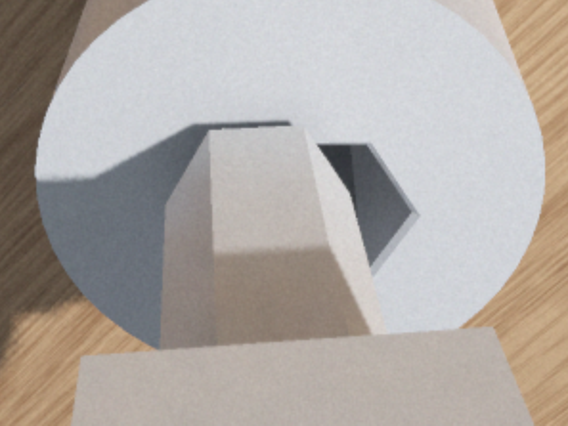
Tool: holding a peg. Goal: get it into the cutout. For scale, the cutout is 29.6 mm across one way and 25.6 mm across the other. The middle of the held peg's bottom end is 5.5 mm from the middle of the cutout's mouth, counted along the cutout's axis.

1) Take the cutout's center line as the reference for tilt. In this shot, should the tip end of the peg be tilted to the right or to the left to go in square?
It should be tilted to the right.
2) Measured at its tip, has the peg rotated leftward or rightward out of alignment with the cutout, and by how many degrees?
Leftward, 5°
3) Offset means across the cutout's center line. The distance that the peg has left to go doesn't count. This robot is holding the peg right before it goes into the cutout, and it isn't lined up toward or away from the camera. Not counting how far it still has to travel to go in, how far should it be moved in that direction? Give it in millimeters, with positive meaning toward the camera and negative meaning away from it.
-7.8 mm
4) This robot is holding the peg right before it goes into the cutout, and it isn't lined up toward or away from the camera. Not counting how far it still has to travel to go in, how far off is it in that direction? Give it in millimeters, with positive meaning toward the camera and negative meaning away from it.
+7.8 mm
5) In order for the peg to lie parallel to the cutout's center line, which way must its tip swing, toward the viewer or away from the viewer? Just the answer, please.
Toward
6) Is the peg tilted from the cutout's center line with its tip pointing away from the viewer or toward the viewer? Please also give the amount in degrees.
7 degrees away
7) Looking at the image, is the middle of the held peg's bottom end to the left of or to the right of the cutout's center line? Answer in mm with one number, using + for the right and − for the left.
-8.8
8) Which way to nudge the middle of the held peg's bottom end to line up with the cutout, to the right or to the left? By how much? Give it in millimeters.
8.8 mm right
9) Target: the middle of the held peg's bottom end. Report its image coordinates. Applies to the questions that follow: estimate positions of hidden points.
[258, 199]
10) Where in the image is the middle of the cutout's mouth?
[317, 217]
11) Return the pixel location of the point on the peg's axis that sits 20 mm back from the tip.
[267, 280]
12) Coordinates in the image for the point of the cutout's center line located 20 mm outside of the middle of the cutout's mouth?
[321, 310]
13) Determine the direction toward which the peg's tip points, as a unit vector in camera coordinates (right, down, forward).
[-0.10, -0.32, 0.94]
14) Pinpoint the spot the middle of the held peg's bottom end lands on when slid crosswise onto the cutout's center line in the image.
[318, 240]
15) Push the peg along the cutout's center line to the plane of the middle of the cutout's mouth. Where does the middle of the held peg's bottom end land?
[259, 176]
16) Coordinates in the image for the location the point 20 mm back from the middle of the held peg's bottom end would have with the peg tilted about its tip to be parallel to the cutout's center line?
[254, 295]
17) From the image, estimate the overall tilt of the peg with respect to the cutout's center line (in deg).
8
